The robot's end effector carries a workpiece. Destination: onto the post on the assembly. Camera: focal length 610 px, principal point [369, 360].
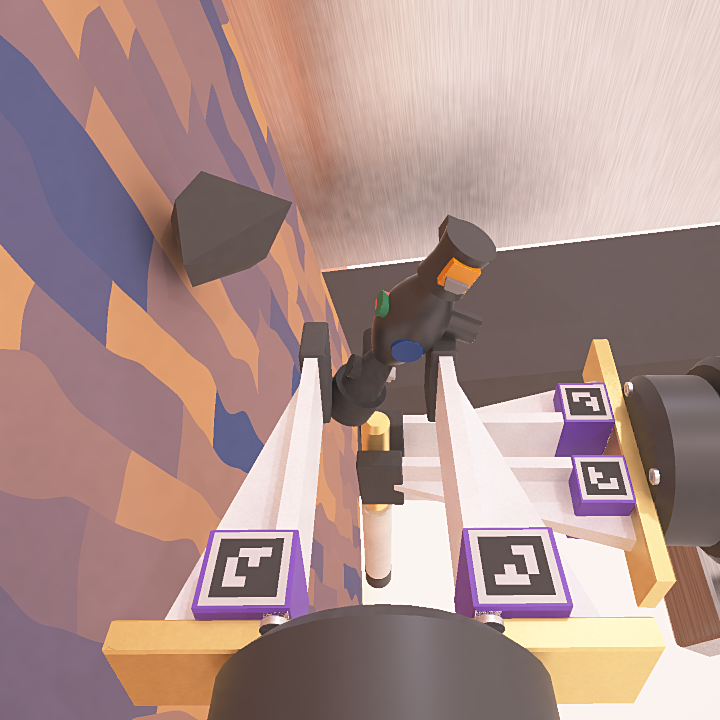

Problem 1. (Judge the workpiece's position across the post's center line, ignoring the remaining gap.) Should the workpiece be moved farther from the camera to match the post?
Yes
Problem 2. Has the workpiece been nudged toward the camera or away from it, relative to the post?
Toward it
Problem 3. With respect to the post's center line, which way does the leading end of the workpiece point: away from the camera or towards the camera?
away
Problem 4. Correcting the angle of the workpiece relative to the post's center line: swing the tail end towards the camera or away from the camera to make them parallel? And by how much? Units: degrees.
3° away
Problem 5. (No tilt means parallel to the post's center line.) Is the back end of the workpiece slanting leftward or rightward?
It slants rightward.
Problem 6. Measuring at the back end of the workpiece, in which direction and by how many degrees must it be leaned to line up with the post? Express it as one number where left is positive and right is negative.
+26°
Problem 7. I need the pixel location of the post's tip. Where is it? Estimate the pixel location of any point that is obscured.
[375, 419]
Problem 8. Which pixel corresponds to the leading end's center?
[346, 404]
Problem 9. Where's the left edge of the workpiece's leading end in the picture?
[322, 398]
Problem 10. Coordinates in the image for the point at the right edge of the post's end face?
[383, 419]
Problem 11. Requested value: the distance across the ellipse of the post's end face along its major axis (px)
17
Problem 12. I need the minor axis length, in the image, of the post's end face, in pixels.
14
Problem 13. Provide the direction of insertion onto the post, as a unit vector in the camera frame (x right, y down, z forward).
[0.02, 0.66, 0.75]
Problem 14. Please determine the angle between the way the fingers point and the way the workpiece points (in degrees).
79
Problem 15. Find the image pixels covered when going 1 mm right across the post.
3.1
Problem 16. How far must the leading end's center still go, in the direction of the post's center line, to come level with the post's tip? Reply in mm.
9.9 mm
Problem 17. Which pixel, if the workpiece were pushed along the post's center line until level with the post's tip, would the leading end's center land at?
[348, 422]
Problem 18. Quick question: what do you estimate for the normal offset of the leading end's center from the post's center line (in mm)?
8.9
